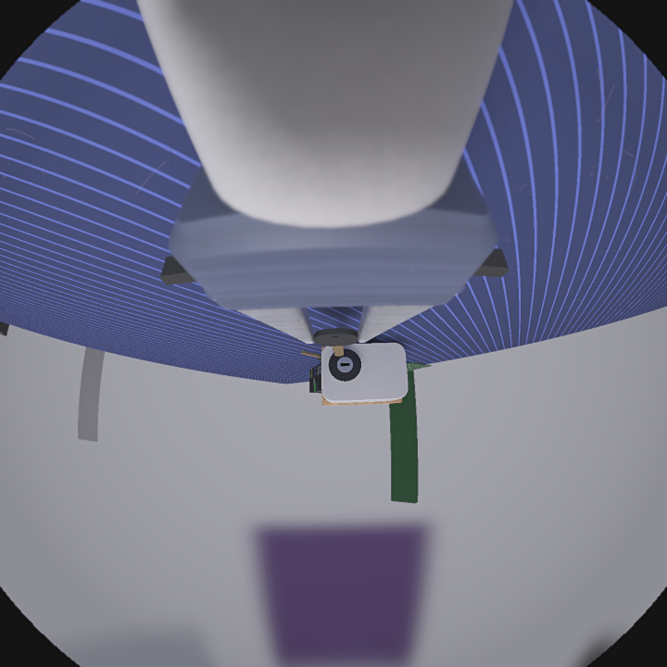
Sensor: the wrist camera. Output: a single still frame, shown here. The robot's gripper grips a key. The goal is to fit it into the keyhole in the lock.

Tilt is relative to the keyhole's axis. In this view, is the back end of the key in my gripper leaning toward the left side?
Yes

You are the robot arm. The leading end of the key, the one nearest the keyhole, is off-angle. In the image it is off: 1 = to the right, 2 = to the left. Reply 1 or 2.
1

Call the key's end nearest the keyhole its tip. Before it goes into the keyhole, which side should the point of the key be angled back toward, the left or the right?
It should be angled back toward the left.

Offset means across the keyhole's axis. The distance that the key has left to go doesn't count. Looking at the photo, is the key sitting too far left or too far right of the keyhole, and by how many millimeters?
Too far left, 5.8 mm

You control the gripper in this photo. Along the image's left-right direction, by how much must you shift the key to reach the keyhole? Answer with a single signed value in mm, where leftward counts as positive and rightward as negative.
-5.8 mm

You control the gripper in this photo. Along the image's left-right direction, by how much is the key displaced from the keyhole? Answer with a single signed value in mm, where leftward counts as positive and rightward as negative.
+5.8 mm

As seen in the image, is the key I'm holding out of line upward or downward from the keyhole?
upward

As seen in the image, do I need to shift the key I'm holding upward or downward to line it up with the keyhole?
downward
